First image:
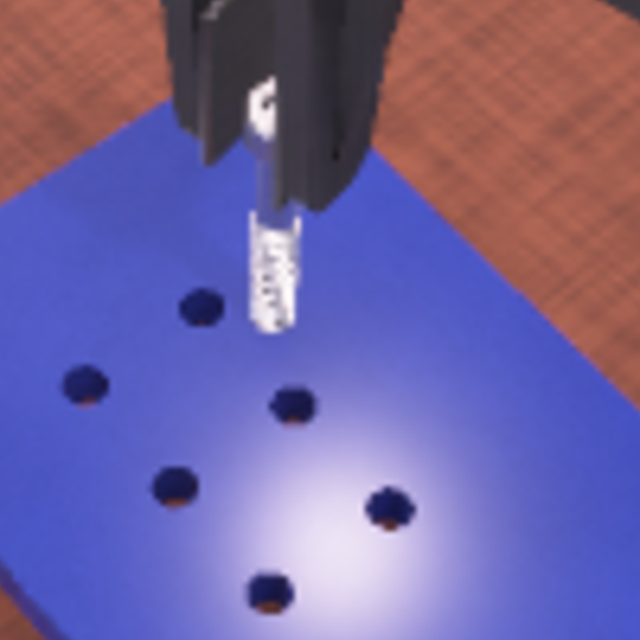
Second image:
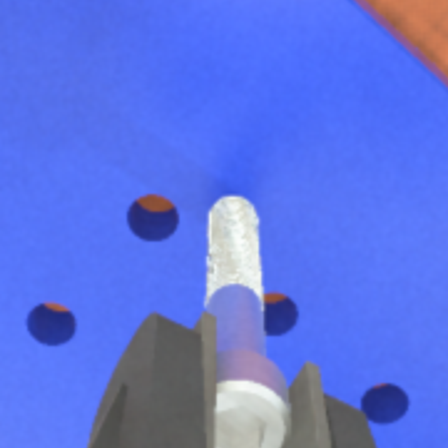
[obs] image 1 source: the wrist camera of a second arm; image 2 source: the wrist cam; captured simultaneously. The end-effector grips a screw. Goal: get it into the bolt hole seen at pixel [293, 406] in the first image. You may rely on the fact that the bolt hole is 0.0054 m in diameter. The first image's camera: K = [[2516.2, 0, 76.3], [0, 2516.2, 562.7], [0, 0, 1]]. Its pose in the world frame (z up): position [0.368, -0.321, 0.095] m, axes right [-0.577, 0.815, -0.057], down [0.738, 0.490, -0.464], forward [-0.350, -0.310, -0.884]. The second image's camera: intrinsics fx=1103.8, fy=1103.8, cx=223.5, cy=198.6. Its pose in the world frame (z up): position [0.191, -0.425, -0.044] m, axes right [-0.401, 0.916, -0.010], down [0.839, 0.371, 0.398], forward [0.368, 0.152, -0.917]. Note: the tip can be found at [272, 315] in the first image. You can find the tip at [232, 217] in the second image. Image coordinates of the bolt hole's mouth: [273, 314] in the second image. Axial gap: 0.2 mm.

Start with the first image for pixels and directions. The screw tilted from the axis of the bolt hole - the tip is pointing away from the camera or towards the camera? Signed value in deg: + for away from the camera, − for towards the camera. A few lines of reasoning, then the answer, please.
Tip at [272, 315]
10 mm back along its center line: [274, 264]
If it were straight, that would be at [273, 265]
The difference has a component of 1.0 px away from the camera
At about 7.51 px/mm, that's 1.0 / 7.51 = 0.1 mm
Its rear end leans asin(0.1 / 10) = 1° that way, so its tip points towards the camera
So: -1
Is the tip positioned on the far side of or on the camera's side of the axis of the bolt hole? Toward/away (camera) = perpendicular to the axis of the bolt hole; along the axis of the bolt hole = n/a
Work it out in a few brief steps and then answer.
The first image: tip at [272, 315], bolt hole at [293, 406]
The second image: tip at [232, 217], bolt hole at [273, 314]
Let g be the gap along the axis, d the offset away from the first image's camera, and s the offset to the right in the first image
s ≈ -2.7 mm
In the first image it looks 10.2 mm out along the axis: 0.52 g + 0.86 d + 0.01 s = 10.2
In the second image it looks -10.1 mm out along the axis: 0.49 g - 0.87 d - 0.06 s = -10.1
Solving: g = 0.1 mm, d = 11.8 mm
So: Far side
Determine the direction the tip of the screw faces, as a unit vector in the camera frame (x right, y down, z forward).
[0.05, 0.48, 0.88]
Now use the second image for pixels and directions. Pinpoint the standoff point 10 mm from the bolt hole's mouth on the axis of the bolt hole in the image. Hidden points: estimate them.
[276, 365]
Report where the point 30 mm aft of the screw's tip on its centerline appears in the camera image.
[235, 373]
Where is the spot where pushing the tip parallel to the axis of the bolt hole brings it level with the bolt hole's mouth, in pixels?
[232, 216]
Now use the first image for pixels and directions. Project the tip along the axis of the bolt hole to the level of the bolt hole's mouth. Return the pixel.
[272, 316]
